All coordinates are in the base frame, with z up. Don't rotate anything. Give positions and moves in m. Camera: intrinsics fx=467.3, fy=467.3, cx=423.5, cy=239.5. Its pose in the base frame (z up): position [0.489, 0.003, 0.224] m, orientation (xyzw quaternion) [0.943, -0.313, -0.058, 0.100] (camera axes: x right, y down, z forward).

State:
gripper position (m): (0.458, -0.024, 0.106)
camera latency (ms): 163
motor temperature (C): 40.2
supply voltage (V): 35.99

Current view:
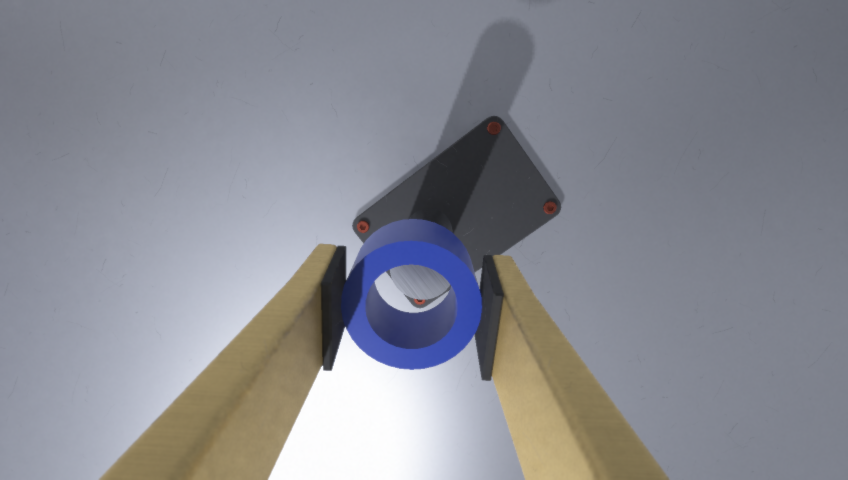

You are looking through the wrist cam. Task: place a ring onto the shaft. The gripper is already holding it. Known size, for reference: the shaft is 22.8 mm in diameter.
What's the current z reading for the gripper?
0.106 m
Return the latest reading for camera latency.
163 ms
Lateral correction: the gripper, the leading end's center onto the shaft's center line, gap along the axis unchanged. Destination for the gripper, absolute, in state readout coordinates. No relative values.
(0.456, -0.029, 0.106)
